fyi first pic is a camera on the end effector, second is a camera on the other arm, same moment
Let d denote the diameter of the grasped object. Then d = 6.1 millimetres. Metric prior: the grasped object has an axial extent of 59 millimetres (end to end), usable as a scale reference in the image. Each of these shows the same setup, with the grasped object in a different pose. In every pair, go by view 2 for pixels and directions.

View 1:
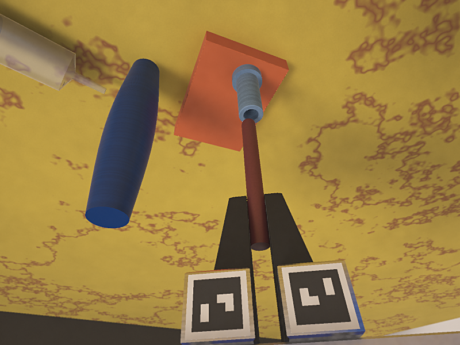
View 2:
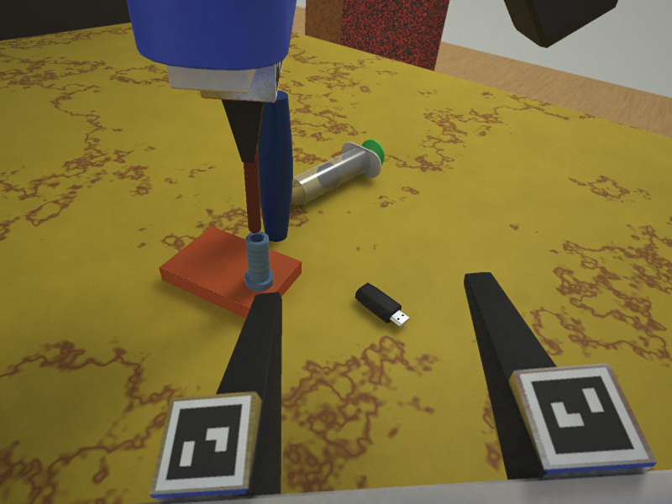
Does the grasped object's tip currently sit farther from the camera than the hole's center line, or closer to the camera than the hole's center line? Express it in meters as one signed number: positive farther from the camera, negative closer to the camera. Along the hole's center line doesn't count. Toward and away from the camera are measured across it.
0.0017
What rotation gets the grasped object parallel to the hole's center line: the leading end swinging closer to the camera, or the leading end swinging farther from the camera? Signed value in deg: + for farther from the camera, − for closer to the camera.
0
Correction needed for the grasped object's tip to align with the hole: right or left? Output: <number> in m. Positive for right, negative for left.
0.0008

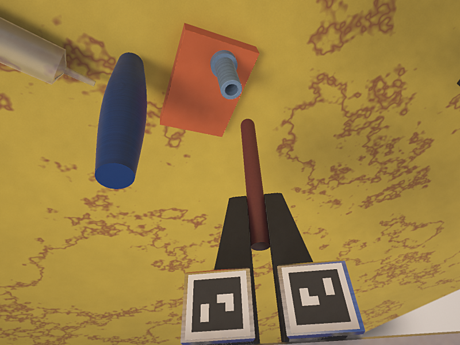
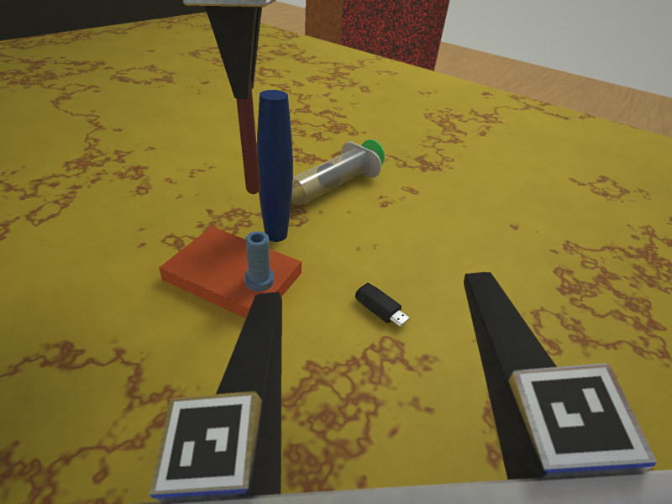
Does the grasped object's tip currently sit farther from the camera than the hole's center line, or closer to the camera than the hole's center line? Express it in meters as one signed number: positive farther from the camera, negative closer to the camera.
-0.0025
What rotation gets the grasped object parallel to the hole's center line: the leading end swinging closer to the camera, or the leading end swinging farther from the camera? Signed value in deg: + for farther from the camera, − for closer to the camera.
8
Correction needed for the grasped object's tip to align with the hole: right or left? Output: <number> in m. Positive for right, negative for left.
0.0004

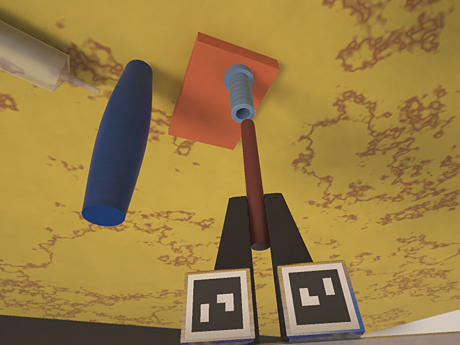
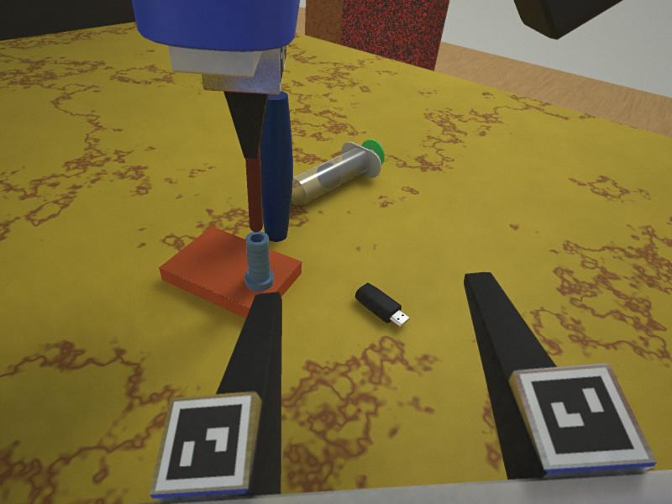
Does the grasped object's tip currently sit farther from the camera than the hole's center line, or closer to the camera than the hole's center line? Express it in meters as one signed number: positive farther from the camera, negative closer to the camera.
-0.0013
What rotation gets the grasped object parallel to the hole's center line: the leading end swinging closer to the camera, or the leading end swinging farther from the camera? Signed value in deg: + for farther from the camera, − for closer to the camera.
1
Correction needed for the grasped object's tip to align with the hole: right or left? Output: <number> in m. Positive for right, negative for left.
0.0002

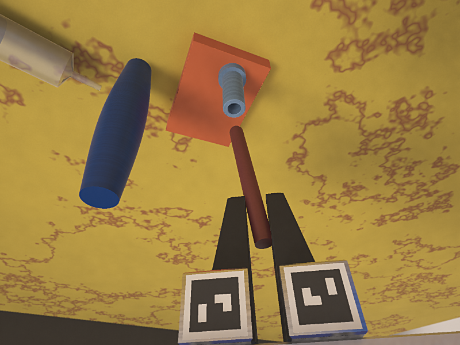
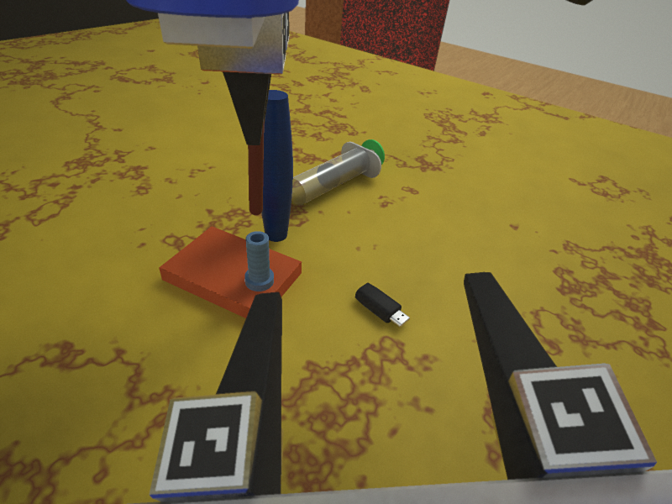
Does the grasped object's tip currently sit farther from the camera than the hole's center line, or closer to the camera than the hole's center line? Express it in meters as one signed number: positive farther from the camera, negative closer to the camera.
0.0001
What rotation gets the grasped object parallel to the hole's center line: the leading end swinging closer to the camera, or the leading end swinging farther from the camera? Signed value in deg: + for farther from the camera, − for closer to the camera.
-7
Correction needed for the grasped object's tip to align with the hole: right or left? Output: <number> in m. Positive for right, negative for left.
0.0000
